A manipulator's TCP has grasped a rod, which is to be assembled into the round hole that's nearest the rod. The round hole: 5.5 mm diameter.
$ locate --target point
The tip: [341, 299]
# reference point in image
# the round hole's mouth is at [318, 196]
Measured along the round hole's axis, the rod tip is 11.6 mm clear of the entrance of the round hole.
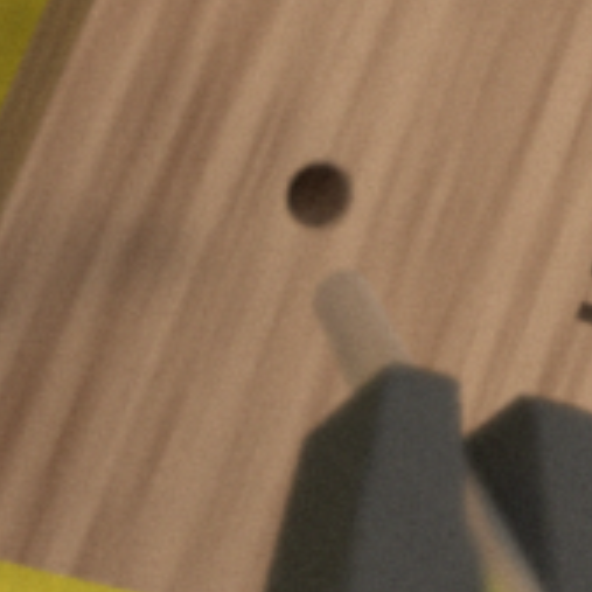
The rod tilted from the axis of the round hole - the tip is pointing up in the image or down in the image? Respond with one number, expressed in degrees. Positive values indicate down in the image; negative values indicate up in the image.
-6

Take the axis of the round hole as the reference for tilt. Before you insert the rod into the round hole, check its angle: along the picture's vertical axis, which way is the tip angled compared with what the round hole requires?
Up

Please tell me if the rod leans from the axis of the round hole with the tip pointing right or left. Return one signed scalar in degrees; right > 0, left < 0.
1

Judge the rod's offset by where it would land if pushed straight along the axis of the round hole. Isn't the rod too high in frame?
No

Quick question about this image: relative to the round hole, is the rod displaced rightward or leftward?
It's displaced leftward.

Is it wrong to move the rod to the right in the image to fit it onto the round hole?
No

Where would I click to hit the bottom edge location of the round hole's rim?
[318, 229]

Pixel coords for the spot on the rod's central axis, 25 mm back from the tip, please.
[459, 530]

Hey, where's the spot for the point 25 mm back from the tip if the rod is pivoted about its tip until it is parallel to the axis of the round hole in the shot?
[468, 480]

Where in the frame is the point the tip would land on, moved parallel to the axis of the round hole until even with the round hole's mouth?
[302, 242]
